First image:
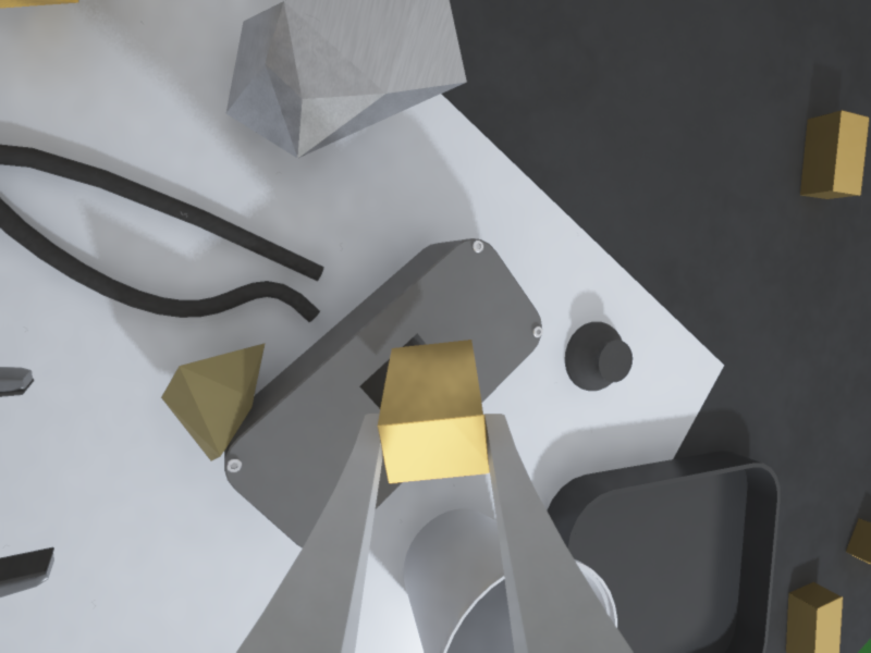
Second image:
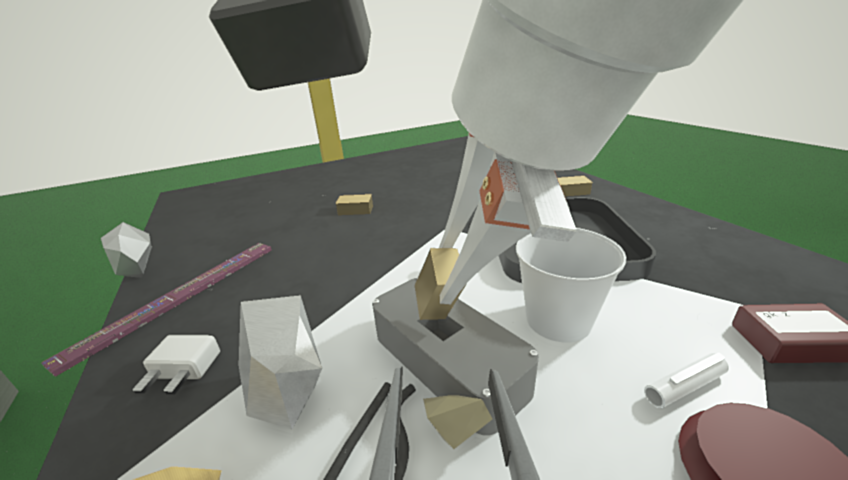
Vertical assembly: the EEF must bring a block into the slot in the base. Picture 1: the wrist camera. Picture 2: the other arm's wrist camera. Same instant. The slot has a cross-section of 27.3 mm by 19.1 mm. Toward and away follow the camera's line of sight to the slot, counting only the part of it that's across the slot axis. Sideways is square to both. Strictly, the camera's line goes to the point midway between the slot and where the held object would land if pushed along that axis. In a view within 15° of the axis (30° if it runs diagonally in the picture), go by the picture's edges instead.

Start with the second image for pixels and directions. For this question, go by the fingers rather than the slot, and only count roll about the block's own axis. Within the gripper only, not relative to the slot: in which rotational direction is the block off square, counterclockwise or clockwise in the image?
Counterclockwise
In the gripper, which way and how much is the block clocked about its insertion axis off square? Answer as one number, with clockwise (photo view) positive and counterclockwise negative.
-7°
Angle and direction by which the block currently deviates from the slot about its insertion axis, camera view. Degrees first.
29° clockwise
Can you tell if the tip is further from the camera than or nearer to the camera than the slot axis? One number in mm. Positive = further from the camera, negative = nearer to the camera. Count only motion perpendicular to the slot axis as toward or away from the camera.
4.8
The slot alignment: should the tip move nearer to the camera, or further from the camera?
Nearer
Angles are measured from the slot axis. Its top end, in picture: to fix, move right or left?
left
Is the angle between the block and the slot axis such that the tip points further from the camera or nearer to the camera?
Further
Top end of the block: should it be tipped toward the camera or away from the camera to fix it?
away
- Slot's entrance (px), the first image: (405, 378)
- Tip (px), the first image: (434, 367)
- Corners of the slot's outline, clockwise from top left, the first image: (359, 386), (417, 333), (448, 371), (393, 424)
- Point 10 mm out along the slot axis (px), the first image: (415, 384)
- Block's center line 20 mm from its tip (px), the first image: (434, 400)
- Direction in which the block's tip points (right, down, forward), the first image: [0.00, -0.39, 0.92]
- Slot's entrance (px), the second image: (440, 324)
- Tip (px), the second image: (429, 301)
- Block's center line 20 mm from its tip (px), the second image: (437, 286)
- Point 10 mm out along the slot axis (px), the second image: (439, 312)
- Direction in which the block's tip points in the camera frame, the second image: [-0.24, 0.61, 0.75]
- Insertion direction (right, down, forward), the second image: [0.06, 0.87, 0.48]
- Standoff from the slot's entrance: 15.5 mm
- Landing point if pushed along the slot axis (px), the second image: (430, 319)
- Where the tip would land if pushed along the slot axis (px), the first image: (418, 360)
